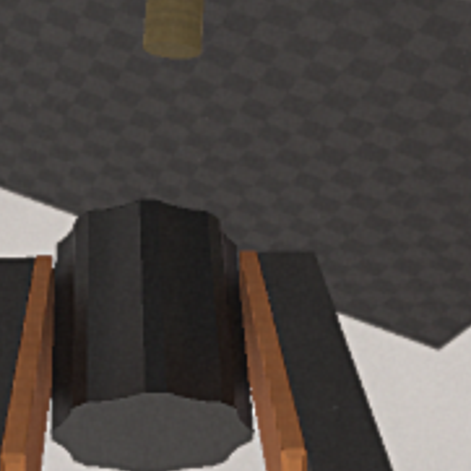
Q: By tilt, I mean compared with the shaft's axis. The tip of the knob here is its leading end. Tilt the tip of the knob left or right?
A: Right
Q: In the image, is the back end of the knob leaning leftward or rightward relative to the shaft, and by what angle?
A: Rightward, 6°
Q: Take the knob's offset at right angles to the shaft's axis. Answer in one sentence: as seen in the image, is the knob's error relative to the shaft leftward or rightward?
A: Its error is leftward.
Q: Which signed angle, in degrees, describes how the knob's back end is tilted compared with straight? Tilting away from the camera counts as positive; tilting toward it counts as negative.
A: -22°
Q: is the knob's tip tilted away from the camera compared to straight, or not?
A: yes
